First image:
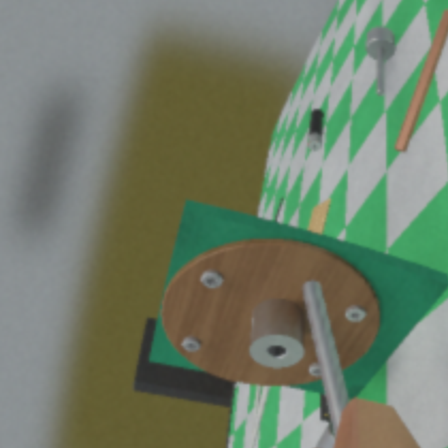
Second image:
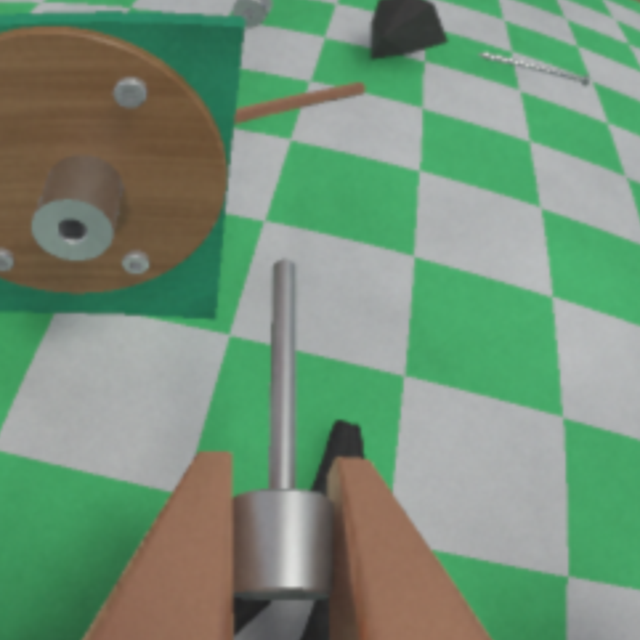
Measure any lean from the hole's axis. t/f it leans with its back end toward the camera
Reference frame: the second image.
false
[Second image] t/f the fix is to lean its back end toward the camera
true
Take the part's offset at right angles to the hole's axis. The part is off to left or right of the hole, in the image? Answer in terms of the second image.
Right
